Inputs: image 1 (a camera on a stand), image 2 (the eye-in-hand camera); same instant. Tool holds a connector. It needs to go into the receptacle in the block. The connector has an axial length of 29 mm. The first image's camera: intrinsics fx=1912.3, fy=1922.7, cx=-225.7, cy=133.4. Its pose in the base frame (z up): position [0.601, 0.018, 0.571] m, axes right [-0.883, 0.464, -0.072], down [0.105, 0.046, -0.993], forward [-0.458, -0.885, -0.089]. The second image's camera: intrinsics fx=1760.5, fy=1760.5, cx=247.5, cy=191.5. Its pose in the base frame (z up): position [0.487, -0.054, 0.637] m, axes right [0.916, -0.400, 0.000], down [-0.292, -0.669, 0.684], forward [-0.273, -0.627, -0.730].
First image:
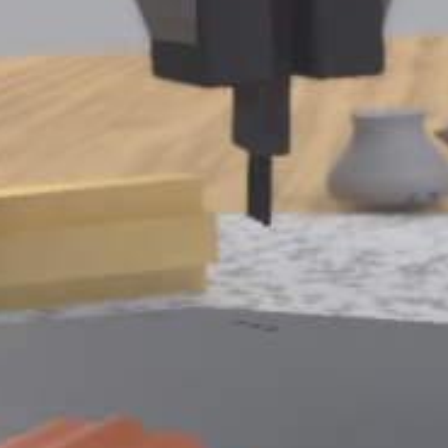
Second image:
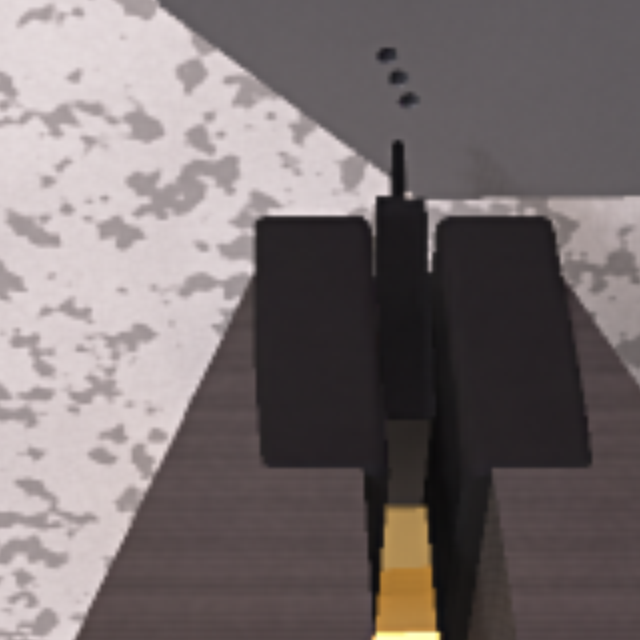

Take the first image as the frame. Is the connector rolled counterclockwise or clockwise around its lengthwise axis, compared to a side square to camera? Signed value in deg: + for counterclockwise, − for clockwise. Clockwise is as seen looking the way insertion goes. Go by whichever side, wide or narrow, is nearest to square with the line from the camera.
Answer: +18
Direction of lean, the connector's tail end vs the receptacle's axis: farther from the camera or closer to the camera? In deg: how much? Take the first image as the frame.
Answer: 2 degrees closer
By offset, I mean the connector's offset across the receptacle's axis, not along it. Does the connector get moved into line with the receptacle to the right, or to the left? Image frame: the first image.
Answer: left
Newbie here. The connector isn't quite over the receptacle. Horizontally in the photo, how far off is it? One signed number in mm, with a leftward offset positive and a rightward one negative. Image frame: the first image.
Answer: -1.0 mm
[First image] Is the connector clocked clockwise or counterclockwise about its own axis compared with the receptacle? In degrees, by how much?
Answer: 24 degrees clockwise
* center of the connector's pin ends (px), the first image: (258, 221)
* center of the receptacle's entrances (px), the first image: (254, 325)
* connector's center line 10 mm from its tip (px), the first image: (260, 128)
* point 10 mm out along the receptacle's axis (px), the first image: (250, 234)
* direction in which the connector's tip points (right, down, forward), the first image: [0.02, 0.99, 0.14]
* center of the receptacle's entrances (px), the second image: (398, 78)
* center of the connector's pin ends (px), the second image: (395, 172)
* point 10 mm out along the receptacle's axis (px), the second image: (406, 163)
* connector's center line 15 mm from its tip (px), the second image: (399, 312)
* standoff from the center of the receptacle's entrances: 11.4 mm
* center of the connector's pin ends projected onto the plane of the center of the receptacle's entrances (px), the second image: (386, 75)
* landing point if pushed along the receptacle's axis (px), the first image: (264, 325)
